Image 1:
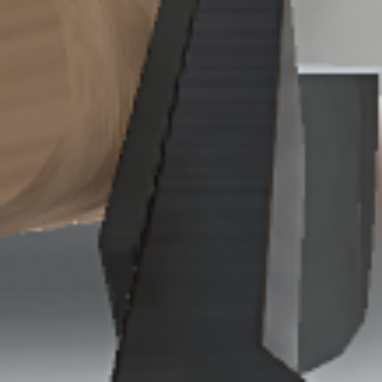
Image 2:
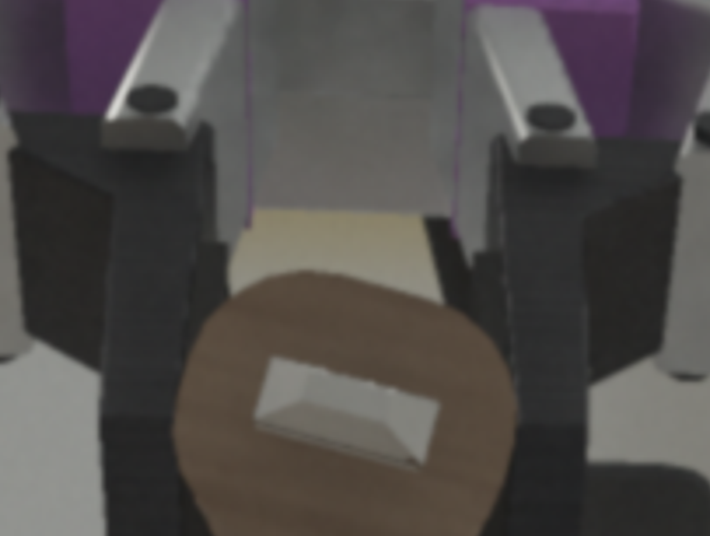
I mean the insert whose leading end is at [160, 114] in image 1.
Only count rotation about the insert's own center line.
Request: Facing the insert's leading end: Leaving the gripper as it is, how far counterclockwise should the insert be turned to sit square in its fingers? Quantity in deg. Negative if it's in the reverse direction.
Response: +14
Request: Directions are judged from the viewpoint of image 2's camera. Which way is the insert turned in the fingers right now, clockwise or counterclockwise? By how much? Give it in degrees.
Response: 14° clockwise
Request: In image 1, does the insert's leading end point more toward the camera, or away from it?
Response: Away
